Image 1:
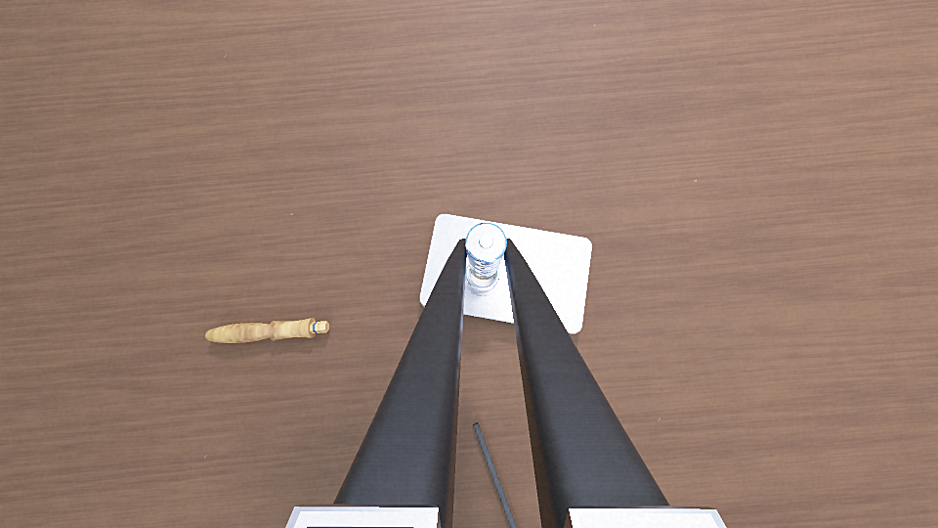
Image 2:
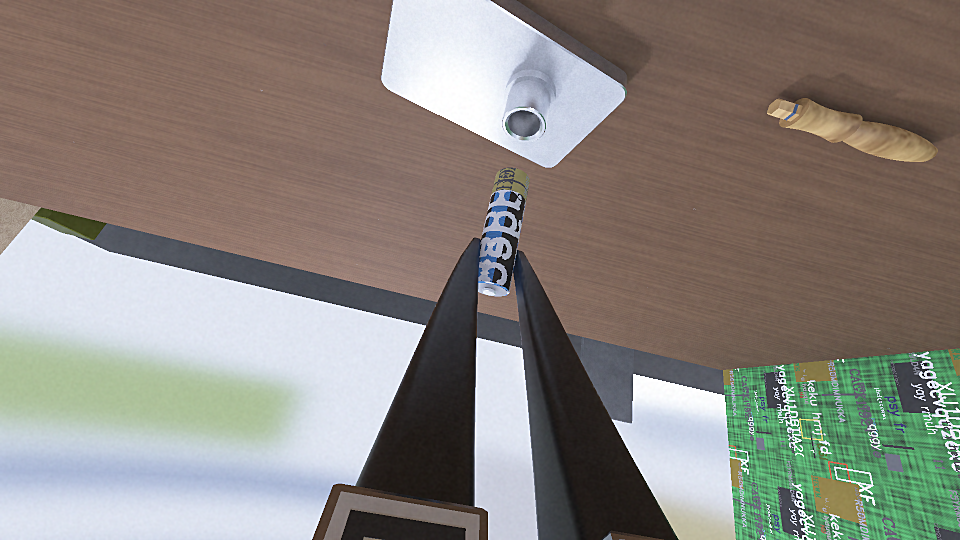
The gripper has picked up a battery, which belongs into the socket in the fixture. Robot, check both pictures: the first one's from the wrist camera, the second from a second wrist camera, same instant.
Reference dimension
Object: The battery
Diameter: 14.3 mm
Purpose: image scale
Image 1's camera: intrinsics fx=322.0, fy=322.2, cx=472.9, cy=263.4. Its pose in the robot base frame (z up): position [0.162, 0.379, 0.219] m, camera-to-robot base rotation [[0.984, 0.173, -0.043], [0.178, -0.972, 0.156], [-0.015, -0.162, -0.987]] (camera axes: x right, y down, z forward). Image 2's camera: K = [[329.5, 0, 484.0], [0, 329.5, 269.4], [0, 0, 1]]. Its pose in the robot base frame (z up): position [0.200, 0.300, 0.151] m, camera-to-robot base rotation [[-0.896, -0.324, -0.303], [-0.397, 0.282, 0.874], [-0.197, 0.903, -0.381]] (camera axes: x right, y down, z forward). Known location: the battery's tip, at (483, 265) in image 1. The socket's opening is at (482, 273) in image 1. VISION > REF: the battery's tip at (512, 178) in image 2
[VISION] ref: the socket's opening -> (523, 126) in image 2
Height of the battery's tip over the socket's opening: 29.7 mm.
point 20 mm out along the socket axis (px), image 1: (483, 268)
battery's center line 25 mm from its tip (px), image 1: (484, 256)
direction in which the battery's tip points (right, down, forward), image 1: [0.01, 0.17, 0.99]
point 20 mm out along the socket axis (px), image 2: (516, 160)
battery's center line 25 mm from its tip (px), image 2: (502, 230)
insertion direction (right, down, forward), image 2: [0.20, -0.90, 0.38]
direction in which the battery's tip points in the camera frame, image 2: [0.20, -0.91, 0.37]
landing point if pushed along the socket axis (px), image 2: (523, 126)
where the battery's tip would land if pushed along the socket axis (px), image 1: (482, 273)
